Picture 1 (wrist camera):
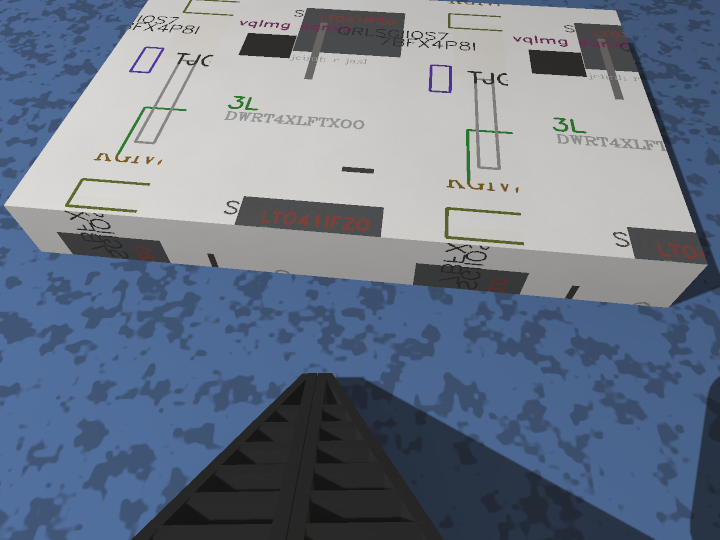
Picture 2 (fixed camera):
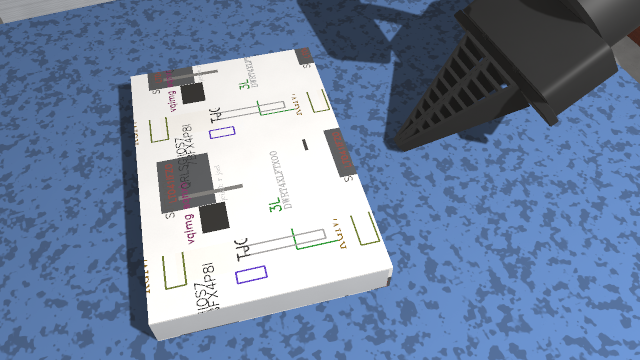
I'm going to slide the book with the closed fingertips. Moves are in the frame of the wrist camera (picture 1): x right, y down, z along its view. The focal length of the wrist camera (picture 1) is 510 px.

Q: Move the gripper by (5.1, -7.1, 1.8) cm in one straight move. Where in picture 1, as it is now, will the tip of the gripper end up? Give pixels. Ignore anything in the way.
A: (498, 130)

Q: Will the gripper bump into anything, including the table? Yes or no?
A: Yes

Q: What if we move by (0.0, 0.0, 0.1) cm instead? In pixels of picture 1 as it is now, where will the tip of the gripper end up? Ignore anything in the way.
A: (318, 389)
